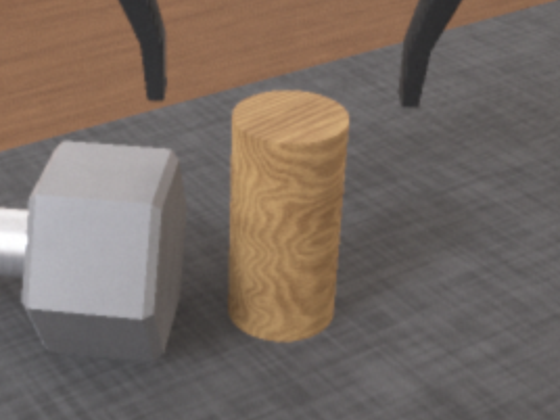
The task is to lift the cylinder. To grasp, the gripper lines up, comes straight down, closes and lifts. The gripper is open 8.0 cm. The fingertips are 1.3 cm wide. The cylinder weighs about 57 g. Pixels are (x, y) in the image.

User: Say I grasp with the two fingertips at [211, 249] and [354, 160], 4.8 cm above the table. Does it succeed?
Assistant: Yes
